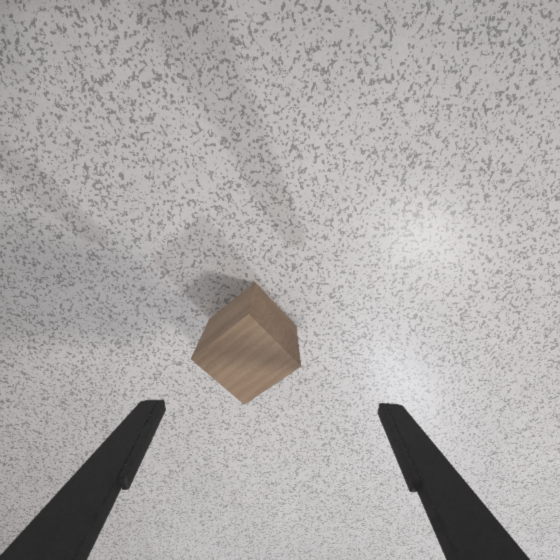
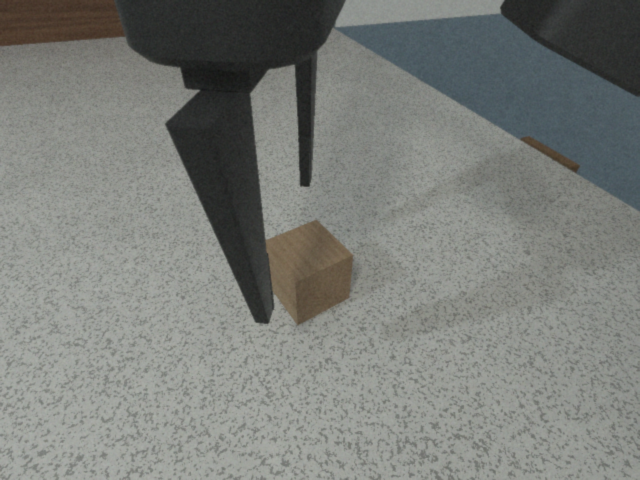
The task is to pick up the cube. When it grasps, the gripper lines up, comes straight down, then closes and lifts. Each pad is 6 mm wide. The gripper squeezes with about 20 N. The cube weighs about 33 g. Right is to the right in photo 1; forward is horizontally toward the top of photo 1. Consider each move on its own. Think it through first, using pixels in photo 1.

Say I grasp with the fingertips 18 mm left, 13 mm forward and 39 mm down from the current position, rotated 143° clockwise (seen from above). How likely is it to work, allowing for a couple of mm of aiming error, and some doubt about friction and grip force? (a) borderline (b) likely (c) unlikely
Open fingertips: (179, 370) and (310, 286)
Their height above the table: 19 mm
Way in: clear.
The fingers overlap it by 20 mm from their tips.
Width at the pads: 38 mm
Once gripped, the pads press on it about 5° from head-on.
Weight: about 33 g
Center of mass: (250, 340), 8 mm horizontally from the middle of where it's gripped
The pads can hold that.
Answer: b

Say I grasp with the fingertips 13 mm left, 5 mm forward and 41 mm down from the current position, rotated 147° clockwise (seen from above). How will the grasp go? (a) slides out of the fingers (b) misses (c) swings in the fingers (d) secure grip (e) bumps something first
Open fingertips: (186, 375) and (320, 302)
Their height above the table: 16 mm
Way in: clear.
The fingers overlap it by 22 mm from their tips.
Width at the pads: 38 mm
Once gripped, the pads press on it about 5° from head-on.
Weight: about 33 g
Center of mass: (250, 340), 2 mm horizontally from the middle of where it's gripped
The pads can hold that.
Answer: d

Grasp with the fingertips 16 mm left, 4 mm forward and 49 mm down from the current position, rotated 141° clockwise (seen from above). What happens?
Open fingertips: (190, 371) and (309, 291)
Their height above the table: 8 mm
Way in: clear.
The fingers overlap it by 30 mm from their tips.
Width at the pads: 37 mm
Once gripped, the pads press on it head-on.
Weight: about 33 g
Center of mass: (250, 340), 1 mm horizontally from the middle of where it's gripped
The pads can hold that.
Answer: It's held firmly, and lifts cleanly.

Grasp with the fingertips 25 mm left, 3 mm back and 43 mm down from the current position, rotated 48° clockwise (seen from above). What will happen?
Open fingertips: (170, 297) and (281, 397)
Their height above the table: 15 mm
Way in: clear.
The fingers overlap it by 23 mm from their tips.
Width at the pads: 37 mm
Once gripped, the pads press on it head-on.
Weight: about 33 g
Center of mass: (250, 340), 16 mm horizontally from the middle of where it's gripped
The pads can hold that.
Answer: It's held firmly, and lifts cleanly.

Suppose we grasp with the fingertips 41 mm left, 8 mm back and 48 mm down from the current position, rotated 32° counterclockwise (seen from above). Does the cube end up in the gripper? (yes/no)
Open fingertips: (147, 382) and (271, 318)
Their height above the table: 10 mm
Way in: a finger hits the cube at (276, 349).
Answer: no

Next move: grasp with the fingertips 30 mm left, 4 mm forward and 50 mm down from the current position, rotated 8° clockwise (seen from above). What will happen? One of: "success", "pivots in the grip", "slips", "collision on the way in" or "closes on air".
Open fingertips: (144, 323) and (297, 344)
Their height above the table: 8 mm
Way in: clear.
The fingers overlap it by 30 mm from their tips.
They meet a corner or a slope.
That's too steep for friction to hold.
Answer: slips
